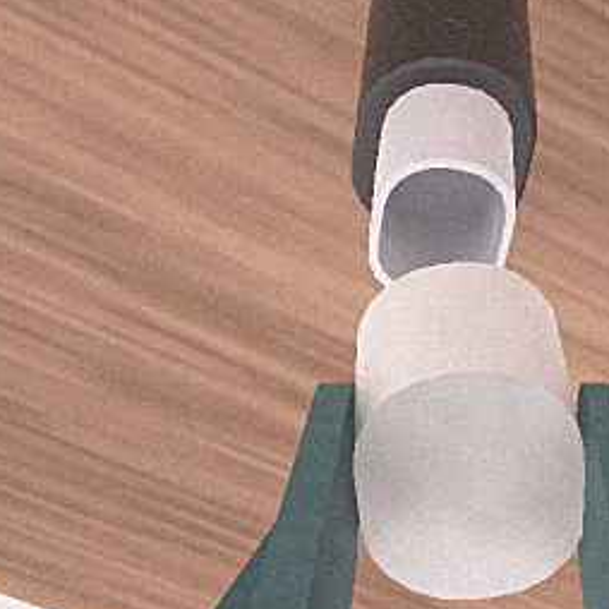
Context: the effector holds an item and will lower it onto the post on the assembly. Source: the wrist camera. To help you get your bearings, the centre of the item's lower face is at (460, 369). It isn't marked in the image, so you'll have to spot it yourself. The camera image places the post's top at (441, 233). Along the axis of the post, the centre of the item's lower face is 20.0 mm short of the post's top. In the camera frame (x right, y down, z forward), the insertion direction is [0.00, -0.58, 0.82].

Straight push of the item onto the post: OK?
No. Tilt the item's tail end 3 degrees to the left and 9 degrees further from the camera, pivoting on its leading end. Twist it 14 degrees clockwise, as seen from its tail end. Shift the item 2 mm to the left and 1 mm nearer to the camera. Then push it straight on.

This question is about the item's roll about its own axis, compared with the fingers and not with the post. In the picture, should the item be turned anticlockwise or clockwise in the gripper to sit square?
clockwise

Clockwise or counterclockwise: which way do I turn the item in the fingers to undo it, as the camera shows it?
clockwise
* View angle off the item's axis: 34 degrees
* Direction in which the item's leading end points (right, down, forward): [-0.06, -0.44, 0.90]
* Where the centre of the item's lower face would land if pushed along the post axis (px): (460, 240)
